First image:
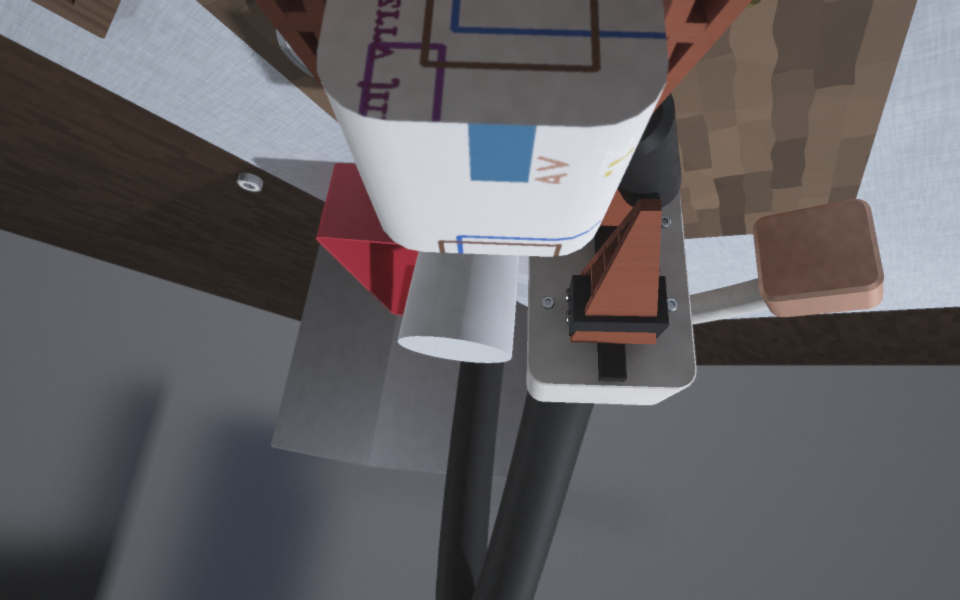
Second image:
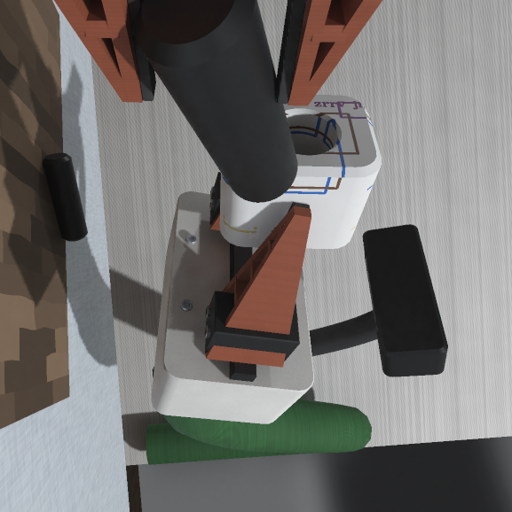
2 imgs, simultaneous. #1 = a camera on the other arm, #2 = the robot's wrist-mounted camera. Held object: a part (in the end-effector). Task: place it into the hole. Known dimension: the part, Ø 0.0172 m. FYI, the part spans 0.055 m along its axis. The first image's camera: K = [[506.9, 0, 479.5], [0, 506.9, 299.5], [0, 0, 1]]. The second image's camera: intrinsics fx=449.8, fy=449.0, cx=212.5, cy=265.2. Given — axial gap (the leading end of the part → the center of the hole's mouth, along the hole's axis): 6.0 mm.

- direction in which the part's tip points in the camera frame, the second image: [0.28, 0.22, 0.93]
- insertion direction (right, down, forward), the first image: [-0.01, -0.32, -0.95]
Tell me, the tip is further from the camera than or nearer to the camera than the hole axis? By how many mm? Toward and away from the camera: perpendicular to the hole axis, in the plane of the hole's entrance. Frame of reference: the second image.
26 mm nearer
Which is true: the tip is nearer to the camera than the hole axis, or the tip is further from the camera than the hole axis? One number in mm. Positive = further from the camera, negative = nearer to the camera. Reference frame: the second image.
-26
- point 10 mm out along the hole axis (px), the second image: (311, 100)
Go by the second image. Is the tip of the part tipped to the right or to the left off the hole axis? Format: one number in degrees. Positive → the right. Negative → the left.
12
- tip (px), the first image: (626, 112)
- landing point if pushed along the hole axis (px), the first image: (635, 90)
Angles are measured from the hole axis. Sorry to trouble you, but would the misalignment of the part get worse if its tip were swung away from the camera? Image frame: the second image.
Yes
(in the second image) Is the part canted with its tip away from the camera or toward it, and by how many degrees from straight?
Tip away from the camera, 25°
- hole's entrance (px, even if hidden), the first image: (499, 148)
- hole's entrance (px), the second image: (304, 130)
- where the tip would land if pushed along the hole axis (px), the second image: (260, 189)
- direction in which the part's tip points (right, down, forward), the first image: [-0.39, -0.03, -0.92]
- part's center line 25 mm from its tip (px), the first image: (639, 152)
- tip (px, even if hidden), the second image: (263, 172)
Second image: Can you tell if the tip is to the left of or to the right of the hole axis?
left
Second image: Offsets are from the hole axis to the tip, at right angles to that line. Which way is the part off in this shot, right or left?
It's off to the left.
